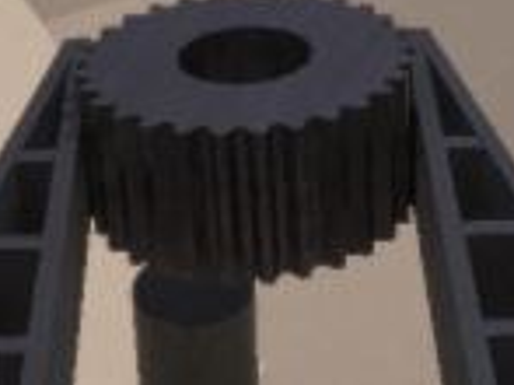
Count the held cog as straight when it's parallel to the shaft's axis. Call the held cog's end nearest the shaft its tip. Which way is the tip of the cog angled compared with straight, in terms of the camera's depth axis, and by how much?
Toward the camera, 5°
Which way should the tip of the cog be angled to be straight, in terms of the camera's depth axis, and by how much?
Away from the camera, 5°
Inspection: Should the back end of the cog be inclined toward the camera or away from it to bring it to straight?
The back end should be inclined 5° toward the camera.
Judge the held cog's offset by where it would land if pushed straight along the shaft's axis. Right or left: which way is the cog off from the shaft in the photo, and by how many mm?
Right, 6 mm
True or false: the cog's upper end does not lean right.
true
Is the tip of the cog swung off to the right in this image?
Yes.
